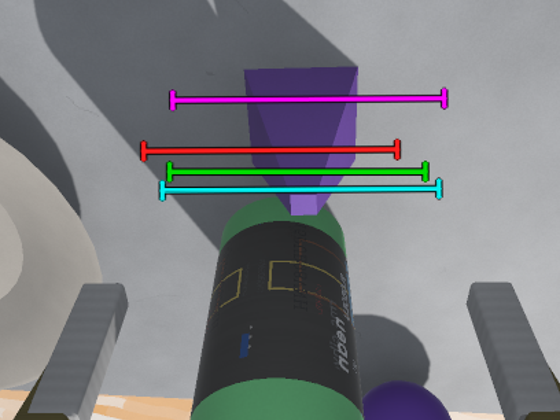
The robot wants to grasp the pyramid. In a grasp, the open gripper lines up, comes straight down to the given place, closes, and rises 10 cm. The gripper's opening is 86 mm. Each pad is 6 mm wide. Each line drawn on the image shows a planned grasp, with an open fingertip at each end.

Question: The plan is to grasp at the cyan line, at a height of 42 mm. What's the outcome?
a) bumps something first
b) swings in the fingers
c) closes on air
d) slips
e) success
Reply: e
